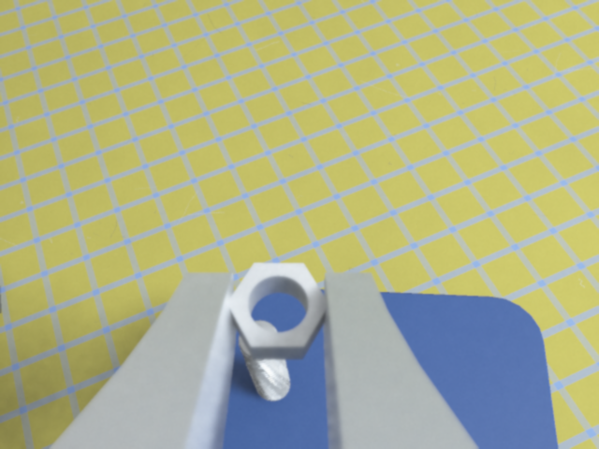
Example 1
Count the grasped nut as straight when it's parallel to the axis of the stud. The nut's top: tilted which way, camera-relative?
Toward the camera.
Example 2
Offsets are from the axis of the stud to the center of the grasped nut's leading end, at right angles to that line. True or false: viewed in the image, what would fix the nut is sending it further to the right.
False
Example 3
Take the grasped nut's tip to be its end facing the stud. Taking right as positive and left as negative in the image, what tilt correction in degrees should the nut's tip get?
4°
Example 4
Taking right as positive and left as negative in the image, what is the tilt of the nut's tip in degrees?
-4°
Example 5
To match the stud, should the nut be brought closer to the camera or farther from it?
Farther
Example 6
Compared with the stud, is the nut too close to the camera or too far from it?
Too close
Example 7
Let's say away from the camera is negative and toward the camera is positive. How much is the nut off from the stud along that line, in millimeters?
+7.8 mm
